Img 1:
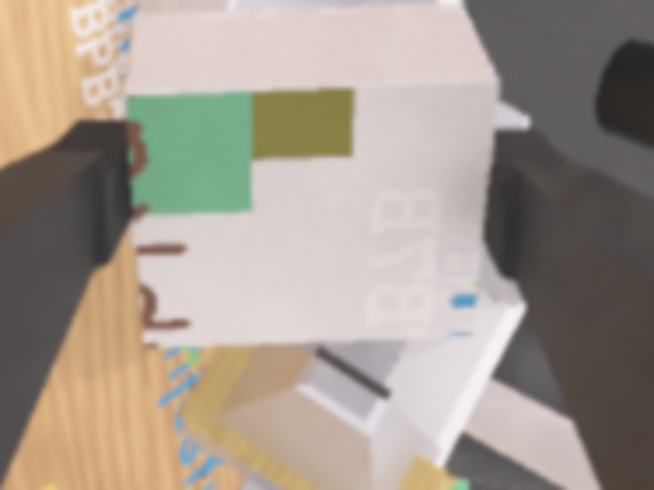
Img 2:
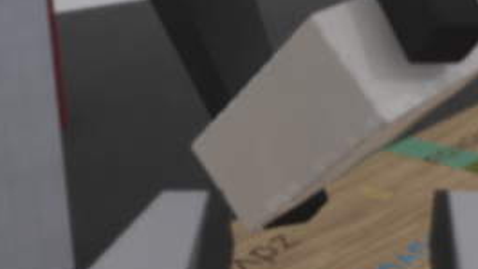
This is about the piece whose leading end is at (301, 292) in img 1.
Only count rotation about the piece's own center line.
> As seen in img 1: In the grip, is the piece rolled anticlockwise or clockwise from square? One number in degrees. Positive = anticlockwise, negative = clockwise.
6
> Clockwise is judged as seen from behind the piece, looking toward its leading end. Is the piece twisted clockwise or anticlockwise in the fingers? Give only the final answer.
Anticlockwise
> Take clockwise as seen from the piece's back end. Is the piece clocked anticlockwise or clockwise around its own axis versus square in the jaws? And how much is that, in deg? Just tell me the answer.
Anticlockwise, 6°
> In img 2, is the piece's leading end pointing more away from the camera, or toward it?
Toward
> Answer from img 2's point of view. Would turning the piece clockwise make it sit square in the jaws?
No
